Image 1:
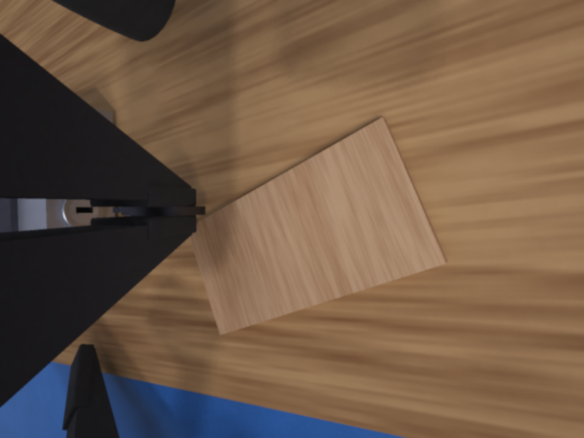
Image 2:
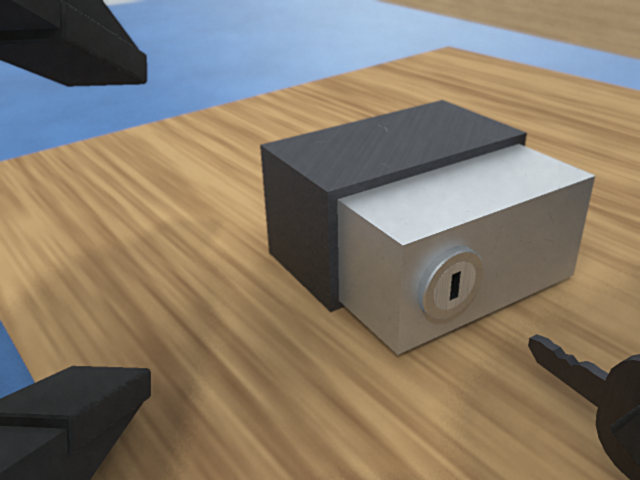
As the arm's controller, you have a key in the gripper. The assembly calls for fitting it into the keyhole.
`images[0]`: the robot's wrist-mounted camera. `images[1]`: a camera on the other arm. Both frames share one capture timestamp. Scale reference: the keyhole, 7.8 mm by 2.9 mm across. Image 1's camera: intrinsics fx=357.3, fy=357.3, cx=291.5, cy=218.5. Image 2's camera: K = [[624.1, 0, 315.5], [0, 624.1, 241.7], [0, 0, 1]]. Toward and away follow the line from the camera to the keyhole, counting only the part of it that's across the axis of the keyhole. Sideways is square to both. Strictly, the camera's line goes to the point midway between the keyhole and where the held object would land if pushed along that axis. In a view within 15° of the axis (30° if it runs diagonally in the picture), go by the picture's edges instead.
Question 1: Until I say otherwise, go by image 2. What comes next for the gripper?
It's lined up and straight, so push it straight in.
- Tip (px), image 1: (115, 210)
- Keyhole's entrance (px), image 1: (84, 210)
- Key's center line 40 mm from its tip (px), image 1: (178, 210)
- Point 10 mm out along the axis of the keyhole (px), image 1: (96, 210)
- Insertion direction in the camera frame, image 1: [-0.86, -0.02, 0.52]
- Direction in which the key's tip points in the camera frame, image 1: [-0.86, -0.02, 0.52]
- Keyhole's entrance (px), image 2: (455, 285)
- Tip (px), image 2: (532, 339)
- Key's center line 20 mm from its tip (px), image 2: (613, 397)
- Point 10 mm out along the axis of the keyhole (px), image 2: (484, 306)
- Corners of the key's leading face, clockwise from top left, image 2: (529, 337), (536, 334), (535, 341), (527, 345)
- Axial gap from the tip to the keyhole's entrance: 24.1 mm
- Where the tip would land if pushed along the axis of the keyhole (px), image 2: (455, 285)
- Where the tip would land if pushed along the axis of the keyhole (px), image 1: (84, 209)
